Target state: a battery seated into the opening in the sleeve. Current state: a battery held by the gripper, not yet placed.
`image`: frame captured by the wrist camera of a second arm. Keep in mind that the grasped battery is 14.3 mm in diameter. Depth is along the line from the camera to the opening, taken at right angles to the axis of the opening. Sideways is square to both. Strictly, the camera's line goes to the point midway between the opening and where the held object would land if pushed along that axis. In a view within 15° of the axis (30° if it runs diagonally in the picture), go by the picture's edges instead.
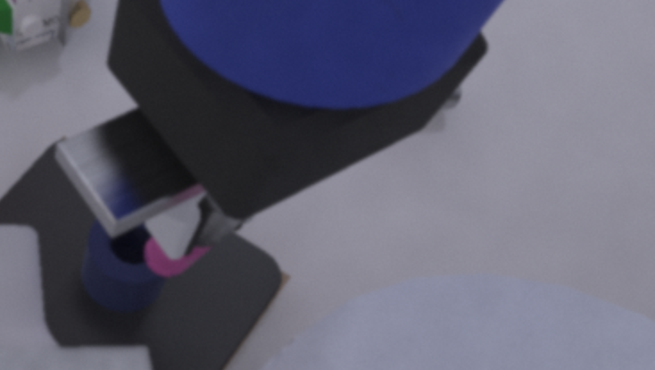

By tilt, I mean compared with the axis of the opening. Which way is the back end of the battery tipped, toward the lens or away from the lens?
Toward the lens
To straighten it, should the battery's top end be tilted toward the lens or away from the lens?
Away from the lens, 7 degrees.
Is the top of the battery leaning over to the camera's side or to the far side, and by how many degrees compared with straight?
To the camera's side, 7 degrees.
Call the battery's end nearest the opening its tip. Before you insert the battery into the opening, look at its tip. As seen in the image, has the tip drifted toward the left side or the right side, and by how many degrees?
The left side, 10 degrees
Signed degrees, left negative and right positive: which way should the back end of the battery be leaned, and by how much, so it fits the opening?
-10°
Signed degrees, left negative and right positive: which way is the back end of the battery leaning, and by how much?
+10°
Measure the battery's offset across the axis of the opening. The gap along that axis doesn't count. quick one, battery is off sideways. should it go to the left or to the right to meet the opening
to the left
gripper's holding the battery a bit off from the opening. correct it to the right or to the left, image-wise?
to the left
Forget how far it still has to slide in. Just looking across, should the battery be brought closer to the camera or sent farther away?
farther away
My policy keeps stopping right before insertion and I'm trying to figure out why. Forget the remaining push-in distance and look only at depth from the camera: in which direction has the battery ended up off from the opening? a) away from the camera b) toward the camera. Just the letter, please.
b
